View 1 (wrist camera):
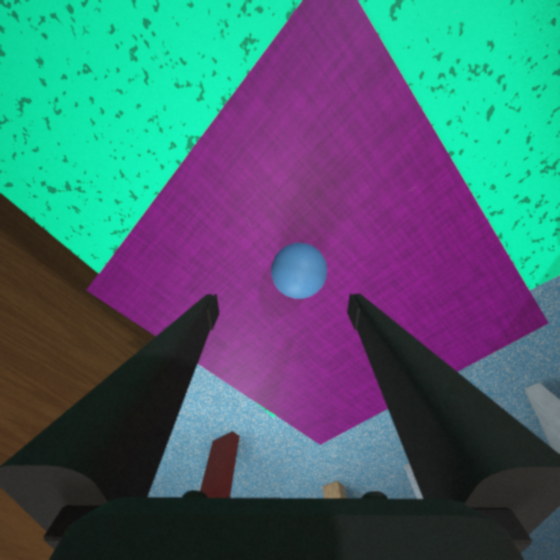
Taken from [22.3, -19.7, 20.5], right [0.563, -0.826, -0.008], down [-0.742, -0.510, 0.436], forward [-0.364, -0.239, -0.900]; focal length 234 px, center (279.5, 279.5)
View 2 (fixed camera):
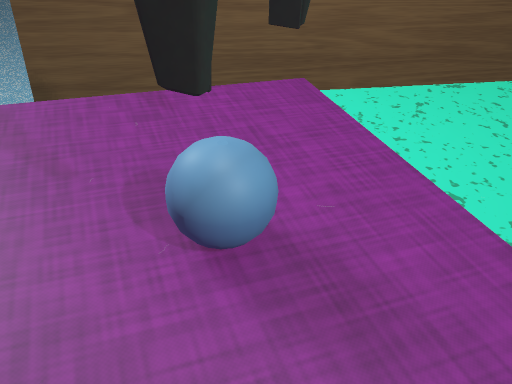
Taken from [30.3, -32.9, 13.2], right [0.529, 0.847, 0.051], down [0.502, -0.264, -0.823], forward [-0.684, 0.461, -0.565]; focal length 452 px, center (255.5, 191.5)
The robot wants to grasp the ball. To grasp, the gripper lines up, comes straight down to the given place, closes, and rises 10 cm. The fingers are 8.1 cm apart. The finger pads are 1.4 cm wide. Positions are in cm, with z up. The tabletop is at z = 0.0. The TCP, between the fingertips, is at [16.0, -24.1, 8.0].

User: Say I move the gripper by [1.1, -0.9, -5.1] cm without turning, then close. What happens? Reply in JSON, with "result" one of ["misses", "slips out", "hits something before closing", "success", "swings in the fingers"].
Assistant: {"result": "success"}

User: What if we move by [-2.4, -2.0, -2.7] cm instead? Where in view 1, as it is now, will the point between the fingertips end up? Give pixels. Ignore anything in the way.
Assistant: [286, 319]

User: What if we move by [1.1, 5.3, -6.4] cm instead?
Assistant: [235, 219]

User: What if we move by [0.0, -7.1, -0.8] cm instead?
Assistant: [363, 345]

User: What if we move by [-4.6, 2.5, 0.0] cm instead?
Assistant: [213, 333]
